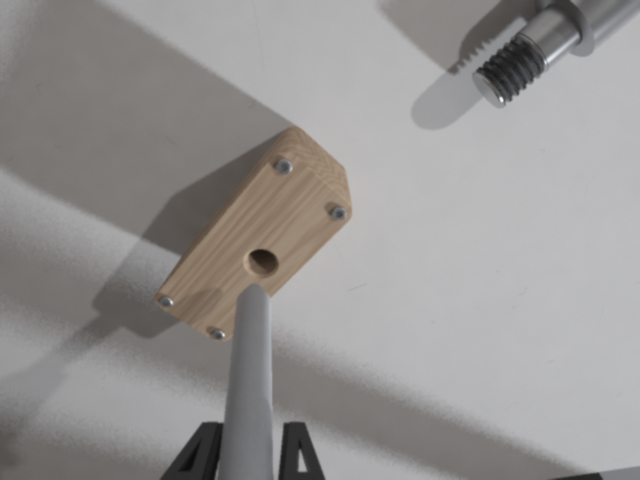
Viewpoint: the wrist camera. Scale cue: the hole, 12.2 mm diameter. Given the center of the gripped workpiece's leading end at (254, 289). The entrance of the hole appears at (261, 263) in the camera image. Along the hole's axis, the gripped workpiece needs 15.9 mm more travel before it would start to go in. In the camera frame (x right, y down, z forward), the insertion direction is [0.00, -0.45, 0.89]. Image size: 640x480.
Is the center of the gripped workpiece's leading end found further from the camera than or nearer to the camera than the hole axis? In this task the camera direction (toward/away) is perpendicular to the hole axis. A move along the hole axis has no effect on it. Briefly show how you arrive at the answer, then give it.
Leading end at (254, 289), hole at (261, 263)
Gap along the axis ≈ 15.9 mm
Pushed straight in, it lands at (260, 267)
Its miss has a component of 3.9 px further from the camera
Scale that way ≈ 2.08 px/mm
Offset = 3.9 / 2.08 = 1.9 mm
Answer: further
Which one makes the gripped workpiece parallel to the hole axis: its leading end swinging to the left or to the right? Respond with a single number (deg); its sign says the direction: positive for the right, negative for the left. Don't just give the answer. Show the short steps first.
Leading end at (254, 289)
50 mm back along its center line: (248, 406)
If it were straight, that would be at (221, 399)
The difference has a component of 28.5 px to the right
At about 3.91 px/mm, that's 28.5 / 3.91 = 7.3 mm
Its rear end leans asin(7.3 / 50) = 8° that way, so its leading end points to the left
Answer: +8
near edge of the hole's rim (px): (264, 250)
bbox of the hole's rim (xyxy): [246, 250, 275, 276]
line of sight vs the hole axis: 32°
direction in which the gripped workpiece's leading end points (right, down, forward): [-0.13, -0.51, 0.85]
